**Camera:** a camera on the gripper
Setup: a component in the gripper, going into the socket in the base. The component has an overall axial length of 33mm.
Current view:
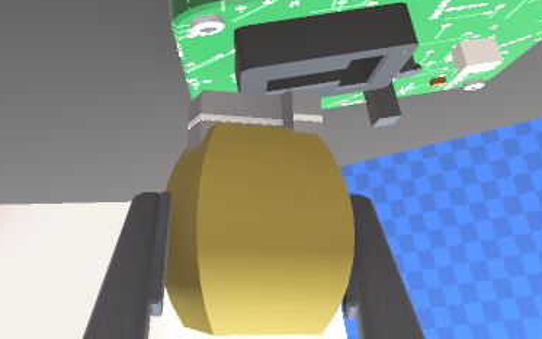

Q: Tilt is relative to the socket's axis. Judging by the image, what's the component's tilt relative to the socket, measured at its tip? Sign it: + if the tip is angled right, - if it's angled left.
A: 9°

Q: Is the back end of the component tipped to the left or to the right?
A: left

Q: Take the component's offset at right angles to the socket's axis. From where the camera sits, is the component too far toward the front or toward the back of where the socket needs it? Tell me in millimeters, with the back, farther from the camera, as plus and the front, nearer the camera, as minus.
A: -2.9 mm

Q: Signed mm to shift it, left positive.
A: -13.1 mm
